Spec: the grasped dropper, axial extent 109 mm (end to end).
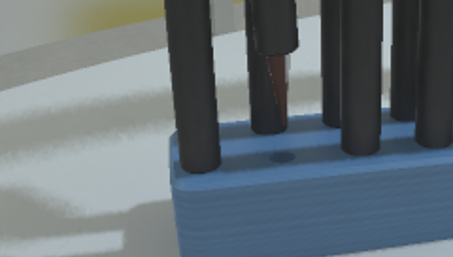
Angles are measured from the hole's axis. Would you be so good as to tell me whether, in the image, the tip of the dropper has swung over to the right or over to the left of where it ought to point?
It has swung 3° over to the right.

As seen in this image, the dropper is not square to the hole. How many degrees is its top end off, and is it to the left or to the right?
3 degrees, to the left

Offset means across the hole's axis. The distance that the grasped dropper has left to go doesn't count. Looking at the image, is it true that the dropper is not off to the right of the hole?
No

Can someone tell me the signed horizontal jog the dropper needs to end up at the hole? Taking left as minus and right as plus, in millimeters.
-1.4 mm

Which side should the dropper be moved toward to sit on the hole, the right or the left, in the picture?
left
